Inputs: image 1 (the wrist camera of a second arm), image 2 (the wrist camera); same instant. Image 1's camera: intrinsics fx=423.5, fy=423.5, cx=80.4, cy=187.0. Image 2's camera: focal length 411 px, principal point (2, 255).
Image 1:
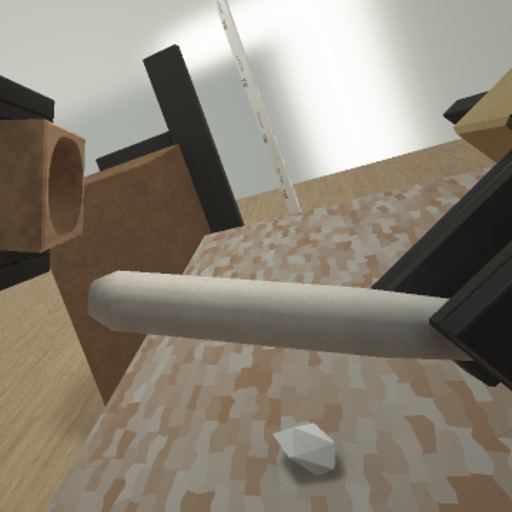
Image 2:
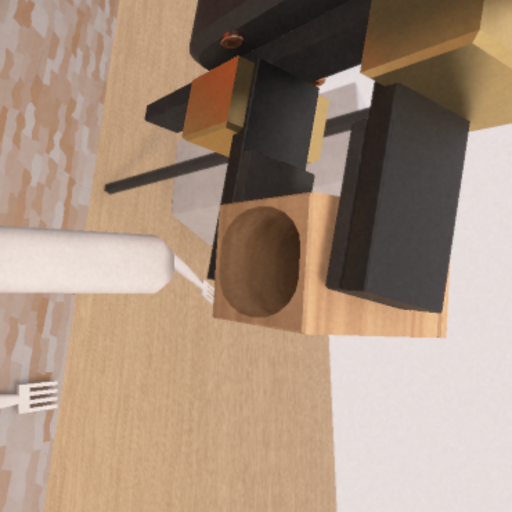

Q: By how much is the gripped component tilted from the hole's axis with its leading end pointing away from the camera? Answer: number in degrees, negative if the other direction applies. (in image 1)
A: -3
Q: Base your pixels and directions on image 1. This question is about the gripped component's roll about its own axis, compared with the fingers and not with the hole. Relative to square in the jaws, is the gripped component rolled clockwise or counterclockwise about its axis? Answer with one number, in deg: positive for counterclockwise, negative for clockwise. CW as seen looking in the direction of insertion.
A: 0
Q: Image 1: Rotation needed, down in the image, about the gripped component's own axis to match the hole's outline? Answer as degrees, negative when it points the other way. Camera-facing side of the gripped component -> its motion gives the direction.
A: 0
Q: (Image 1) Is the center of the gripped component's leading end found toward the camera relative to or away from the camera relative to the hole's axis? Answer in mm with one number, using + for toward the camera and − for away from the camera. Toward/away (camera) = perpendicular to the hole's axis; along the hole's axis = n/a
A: -4.0
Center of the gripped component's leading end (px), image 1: (92, 297)
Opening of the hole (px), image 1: (68, 186)
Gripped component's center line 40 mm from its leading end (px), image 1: (348, 318)
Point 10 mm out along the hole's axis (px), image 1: (125, 187)
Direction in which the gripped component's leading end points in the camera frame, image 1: [-0.98, -0.03, 0.20]
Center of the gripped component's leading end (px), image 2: (166, 264)
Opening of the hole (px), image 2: (255, 261)
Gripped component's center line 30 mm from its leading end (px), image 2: (46, 260)
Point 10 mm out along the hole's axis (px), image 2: (214, 257)
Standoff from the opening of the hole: 4.5 mm
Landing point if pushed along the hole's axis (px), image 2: (181, 266)
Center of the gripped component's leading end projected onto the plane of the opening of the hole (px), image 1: (67, 294)
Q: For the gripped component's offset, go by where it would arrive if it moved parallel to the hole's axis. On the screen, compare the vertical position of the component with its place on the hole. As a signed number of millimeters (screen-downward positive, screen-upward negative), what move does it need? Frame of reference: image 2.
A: -2.4 mm
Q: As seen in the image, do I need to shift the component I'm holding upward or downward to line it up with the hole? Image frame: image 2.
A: upward
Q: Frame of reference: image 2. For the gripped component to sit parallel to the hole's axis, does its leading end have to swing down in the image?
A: Yes
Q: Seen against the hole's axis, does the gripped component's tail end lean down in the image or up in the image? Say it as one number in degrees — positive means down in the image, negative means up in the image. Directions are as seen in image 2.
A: 3
